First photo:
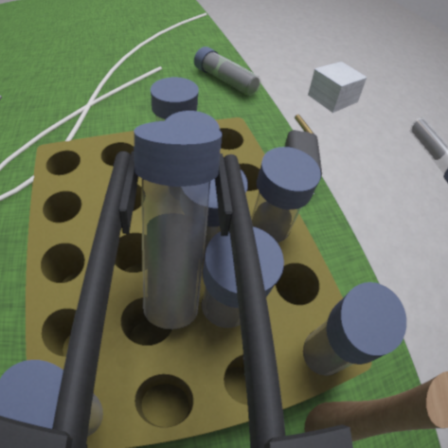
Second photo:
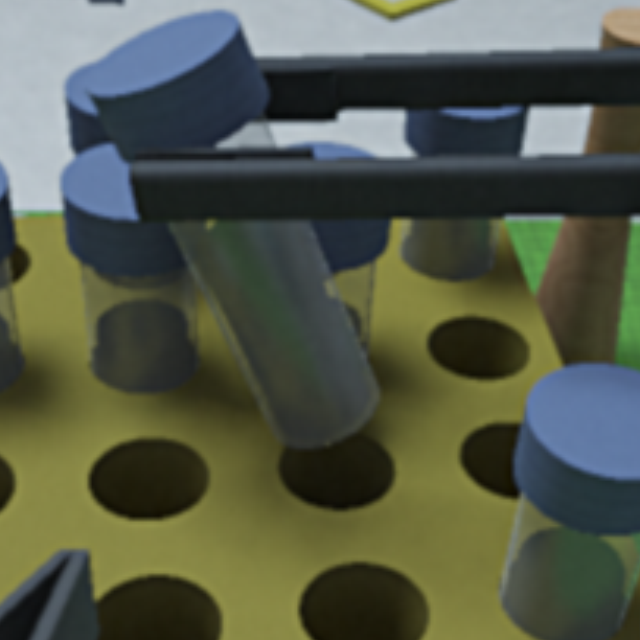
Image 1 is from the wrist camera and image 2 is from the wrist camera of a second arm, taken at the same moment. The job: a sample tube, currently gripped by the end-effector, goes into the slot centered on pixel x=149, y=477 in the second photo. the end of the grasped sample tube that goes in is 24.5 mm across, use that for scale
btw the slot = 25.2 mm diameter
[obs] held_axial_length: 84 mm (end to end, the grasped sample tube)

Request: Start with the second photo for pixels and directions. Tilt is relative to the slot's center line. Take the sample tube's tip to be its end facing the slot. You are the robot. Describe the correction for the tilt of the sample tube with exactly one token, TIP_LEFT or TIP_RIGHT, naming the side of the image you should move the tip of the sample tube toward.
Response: TIP_LEFT

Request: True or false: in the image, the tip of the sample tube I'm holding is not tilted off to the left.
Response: True

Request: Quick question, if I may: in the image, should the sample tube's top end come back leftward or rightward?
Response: It should come back 22.9° rightward.

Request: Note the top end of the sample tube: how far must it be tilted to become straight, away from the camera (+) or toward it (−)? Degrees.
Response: -5.2°

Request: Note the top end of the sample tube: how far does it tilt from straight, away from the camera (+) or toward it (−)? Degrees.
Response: 5.2°

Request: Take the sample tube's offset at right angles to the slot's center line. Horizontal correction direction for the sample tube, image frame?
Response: left

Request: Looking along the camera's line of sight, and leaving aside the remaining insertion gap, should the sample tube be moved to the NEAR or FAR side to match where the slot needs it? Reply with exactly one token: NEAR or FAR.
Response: NEAR
